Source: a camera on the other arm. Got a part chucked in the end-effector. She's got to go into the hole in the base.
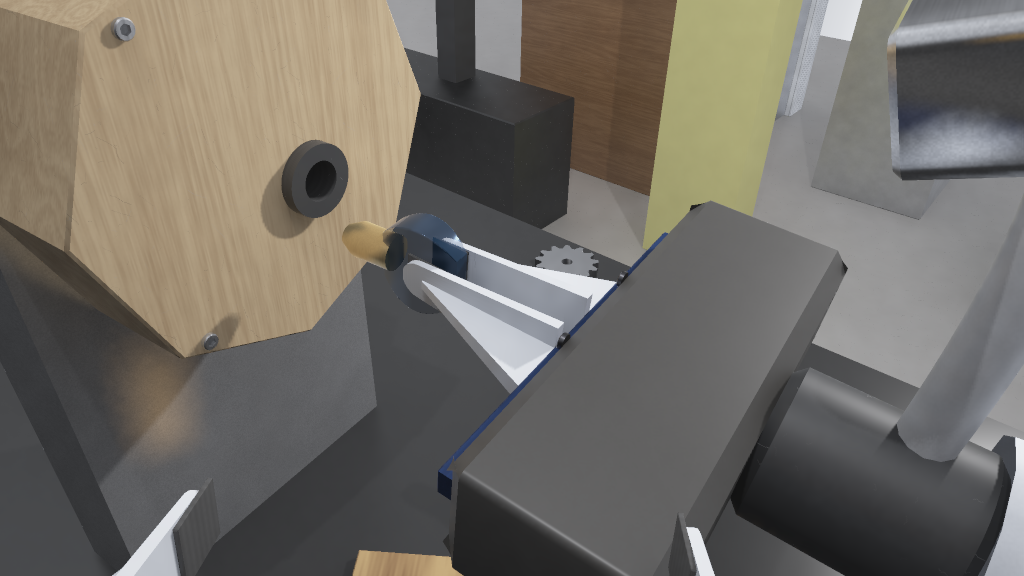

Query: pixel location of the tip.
(349, 234)

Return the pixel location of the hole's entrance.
(321, 181)

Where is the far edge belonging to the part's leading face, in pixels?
(355, 236)

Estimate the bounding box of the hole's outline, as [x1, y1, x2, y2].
[305, 160, 336, 201]

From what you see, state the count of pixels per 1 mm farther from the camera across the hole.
2.1

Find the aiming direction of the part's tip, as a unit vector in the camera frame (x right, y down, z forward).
[-0.87, -0.35, 0.34]

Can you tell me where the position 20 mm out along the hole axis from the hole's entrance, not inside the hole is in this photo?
(365, 197)

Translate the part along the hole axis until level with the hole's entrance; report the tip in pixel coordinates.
(318, 221)

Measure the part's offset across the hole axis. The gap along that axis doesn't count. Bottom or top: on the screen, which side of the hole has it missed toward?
bottom

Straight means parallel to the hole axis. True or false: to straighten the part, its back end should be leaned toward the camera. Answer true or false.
true

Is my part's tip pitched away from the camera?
No.

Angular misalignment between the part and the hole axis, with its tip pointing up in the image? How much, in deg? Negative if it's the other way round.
0

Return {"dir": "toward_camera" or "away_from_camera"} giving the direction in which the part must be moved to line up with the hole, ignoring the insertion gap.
{"dir": "toward_camera"}
